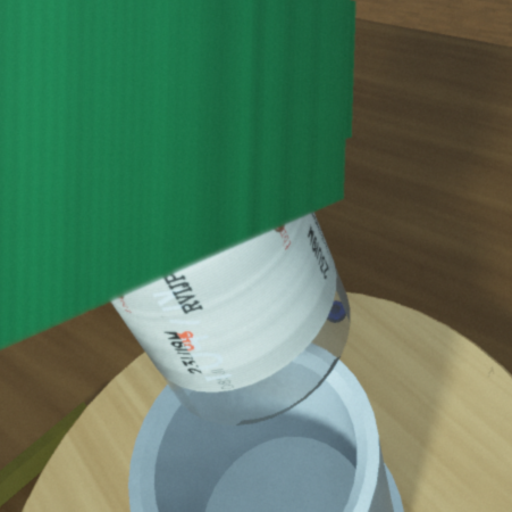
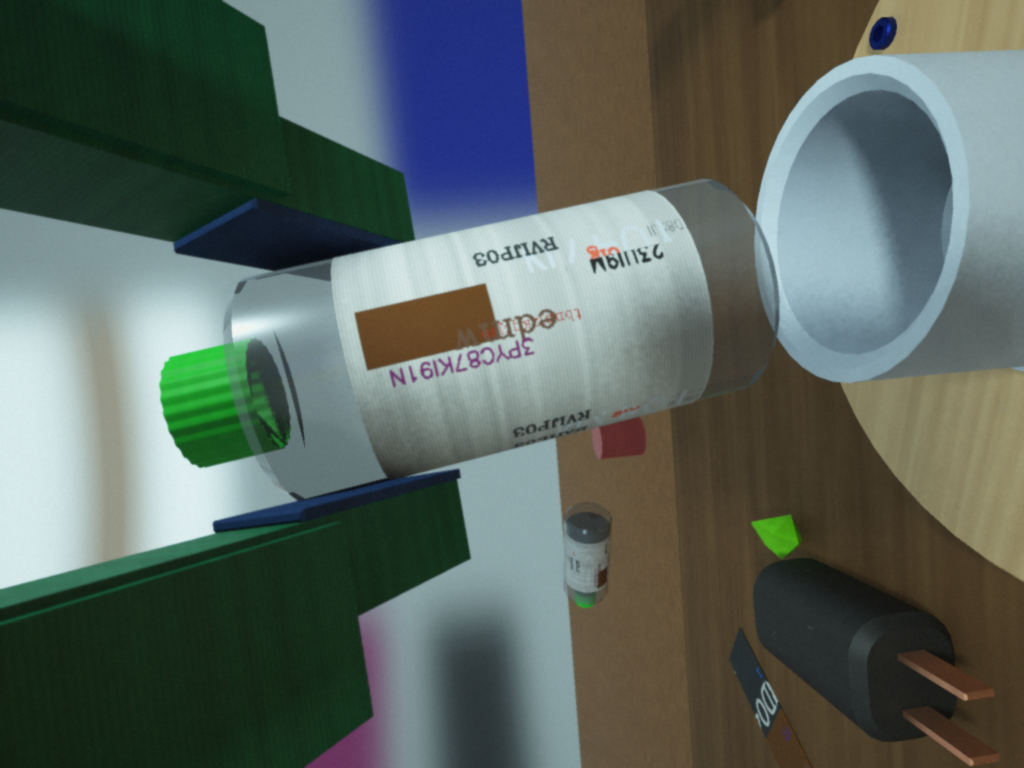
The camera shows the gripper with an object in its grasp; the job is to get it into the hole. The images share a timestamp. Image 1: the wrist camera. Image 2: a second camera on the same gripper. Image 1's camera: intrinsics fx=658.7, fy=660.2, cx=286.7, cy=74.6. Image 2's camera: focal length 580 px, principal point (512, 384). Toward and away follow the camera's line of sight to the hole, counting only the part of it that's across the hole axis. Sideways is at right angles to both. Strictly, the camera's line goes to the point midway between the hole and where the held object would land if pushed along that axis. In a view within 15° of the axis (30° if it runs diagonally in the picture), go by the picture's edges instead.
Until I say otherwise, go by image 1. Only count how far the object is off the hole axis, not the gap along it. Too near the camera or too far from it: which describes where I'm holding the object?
Too far from it.

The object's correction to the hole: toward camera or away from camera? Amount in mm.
Toward camera, 13 mm.

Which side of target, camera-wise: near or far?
Far.

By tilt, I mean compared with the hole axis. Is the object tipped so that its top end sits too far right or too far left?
left

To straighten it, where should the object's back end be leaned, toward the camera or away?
It should be leaned toward the camera.

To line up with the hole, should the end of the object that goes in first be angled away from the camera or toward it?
away

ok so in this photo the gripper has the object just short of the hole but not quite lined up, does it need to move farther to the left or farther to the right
farther to the left
